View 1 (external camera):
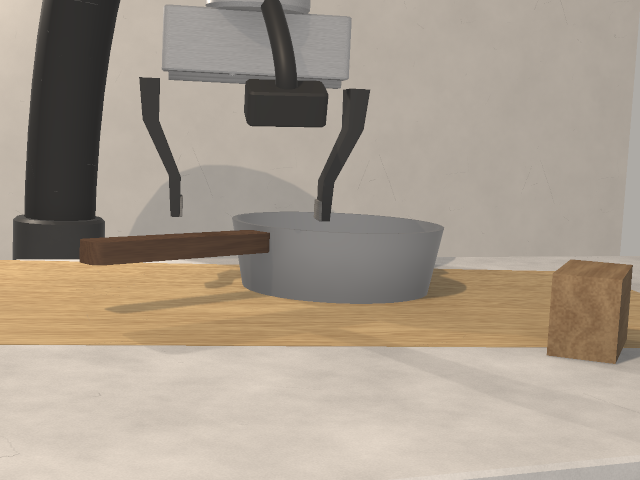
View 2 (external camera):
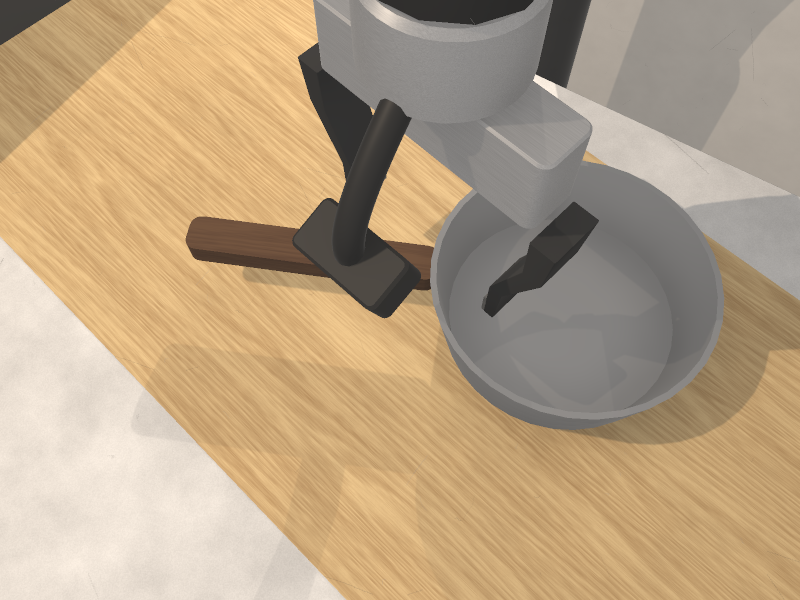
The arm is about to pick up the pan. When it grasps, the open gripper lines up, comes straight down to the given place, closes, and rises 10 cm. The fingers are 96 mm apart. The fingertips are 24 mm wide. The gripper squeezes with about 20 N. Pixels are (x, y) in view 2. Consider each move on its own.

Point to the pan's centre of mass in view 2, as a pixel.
(548, 302)

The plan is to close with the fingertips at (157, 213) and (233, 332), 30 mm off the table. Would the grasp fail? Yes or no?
Yes

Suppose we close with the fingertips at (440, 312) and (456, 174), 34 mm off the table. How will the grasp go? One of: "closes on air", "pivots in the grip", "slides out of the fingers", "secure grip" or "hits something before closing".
hits something before closing
